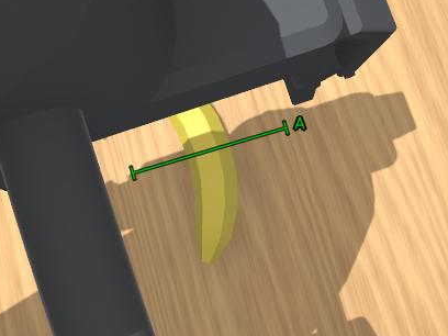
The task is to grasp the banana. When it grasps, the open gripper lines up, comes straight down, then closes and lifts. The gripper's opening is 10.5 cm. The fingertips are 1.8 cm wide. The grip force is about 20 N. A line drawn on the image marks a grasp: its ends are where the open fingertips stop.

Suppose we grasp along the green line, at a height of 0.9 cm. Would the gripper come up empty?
No
